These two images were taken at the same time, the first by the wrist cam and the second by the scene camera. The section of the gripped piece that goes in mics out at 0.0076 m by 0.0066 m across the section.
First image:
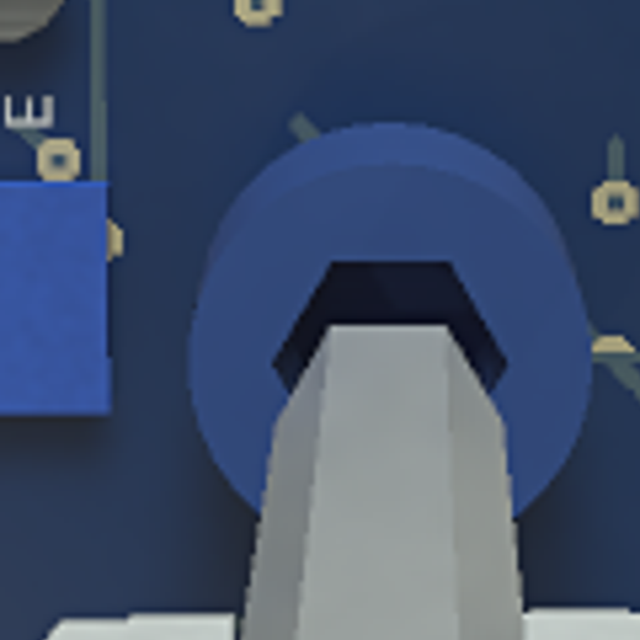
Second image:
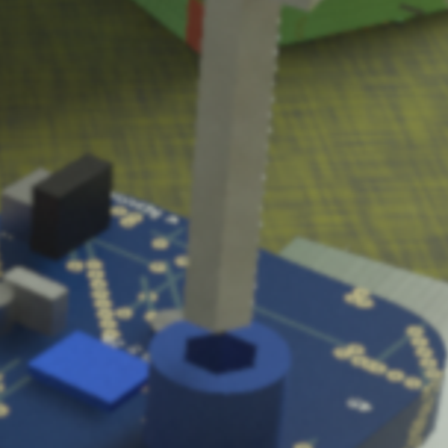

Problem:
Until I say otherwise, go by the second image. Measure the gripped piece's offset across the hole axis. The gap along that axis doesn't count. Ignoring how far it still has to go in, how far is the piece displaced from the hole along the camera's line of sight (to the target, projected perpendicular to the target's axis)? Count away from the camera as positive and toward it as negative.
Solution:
-1 mm
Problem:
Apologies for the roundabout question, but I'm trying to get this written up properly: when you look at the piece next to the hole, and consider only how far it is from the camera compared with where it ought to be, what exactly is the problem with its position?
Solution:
It's too close to the camera
